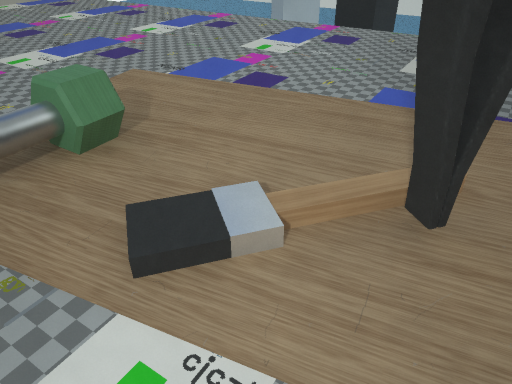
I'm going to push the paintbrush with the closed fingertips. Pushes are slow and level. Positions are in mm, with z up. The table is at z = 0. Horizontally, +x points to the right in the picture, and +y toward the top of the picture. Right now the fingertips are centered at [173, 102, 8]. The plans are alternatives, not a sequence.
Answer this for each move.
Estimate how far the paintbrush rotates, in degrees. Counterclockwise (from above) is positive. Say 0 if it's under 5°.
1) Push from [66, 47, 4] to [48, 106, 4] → -21
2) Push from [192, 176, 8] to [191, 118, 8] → -17
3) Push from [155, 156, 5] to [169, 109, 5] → -21
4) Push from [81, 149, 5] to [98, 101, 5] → 18
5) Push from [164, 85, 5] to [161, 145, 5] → 18
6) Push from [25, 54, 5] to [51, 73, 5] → 0
